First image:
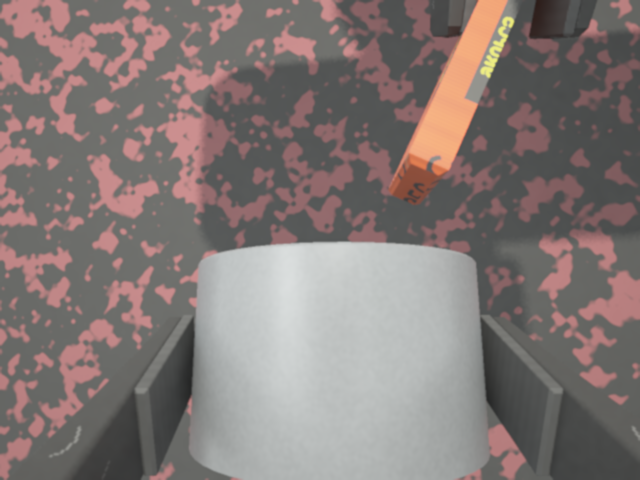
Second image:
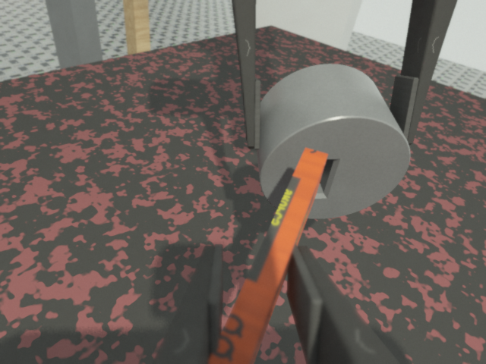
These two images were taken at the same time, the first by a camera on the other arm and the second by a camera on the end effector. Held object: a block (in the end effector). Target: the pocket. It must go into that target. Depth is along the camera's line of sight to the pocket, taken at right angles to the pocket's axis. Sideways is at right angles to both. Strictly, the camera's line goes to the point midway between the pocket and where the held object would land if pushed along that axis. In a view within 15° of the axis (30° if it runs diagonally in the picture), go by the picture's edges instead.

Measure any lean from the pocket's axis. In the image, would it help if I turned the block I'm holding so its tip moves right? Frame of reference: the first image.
Yes
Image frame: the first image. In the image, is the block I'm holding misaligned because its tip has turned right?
No
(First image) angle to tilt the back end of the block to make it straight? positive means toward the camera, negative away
+5°
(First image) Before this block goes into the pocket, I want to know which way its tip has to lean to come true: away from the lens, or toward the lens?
Away from the lens
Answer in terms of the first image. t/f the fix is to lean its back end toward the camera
true
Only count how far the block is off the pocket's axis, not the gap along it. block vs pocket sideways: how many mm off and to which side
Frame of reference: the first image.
10.0 mm, right
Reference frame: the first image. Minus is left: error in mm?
10.0 mm
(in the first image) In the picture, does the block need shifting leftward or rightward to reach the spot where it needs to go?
It needs shifting leftward.
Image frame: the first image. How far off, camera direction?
14.8 mm too close to the camera.
